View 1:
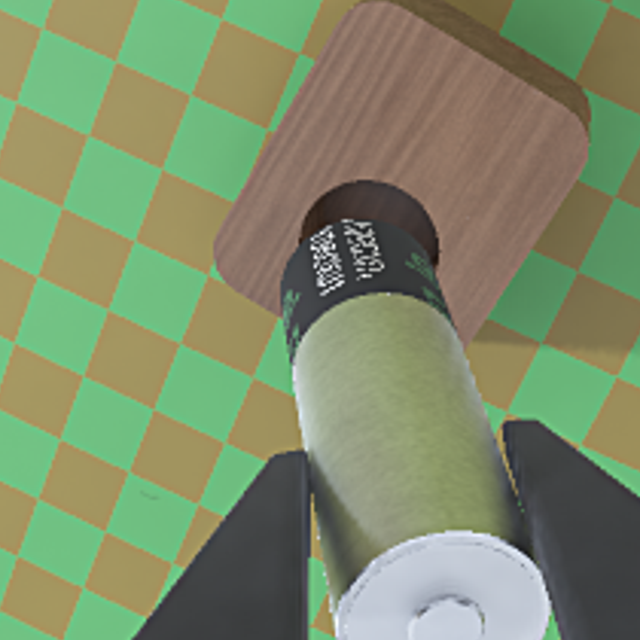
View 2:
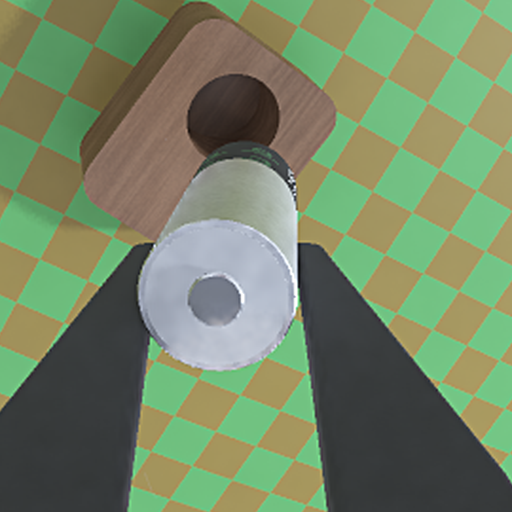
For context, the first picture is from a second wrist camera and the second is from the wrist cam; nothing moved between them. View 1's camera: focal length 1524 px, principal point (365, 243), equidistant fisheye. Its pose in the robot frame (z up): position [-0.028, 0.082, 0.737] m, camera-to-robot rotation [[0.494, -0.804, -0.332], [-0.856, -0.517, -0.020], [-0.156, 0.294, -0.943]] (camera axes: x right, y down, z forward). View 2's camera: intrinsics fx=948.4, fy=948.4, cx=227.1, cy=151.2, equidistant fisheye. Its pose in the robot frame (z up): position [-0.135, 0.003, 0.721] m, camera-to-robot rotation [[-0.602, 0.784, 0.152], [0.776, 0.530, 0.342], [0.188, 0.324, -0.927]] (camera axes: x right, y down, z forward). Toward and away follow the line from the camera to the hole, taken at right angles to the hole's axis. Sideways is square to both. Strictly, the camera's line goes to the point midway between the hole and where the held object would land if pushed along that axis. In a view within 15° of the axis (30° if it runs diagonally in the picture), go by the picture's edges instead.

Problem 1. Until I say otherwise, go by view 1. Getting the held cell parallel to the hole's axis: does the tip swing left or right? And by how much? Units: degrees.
right, 18 deg
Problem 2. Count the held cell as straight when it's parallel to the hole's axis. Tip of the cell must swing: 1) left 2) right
2
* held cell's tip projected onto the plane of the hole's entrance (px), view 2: (215, 139)
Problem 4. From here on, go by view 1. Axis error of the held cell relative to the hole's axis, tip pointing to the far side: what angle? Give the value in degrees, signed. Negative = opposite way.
-1
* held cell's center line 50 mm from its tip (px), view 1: (413, 503)
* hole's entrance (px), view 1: (368, 248)
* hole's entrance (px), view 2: (233, 119)
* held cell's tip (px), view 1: (357, 288)
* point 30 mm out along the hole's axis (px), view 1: (335, 313)
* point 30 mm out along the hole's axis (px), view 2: (261, 162)
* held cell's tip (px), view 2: (244, 192)
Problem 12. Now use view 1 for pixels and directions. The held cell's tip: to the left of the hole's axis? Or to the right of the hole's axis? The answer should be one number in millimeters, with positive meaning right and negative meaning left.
1
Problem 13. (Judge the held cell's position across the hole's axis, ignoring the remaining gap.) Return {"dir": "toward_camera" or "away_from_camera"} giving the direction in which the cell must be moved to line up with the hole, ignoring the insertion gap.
{"dir": "away_from_camera"}
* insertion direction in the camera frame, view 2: [-0.19, -0.32, 0.93]
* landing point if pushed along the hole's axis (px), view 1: (392, 218)
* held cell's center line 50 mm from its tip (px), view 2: (227, 257)
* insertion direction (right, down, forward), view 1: [0.16, -0.29, 0.94]
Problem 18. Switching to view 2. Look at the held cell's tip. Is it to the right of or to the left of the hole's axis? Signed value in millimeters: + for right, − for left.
-6
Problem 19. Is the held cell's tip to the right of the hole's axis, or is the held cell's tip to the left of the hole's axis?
left
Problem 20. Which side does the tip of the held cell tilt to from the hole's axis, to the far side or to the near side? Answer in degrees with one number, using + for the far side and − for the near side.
16
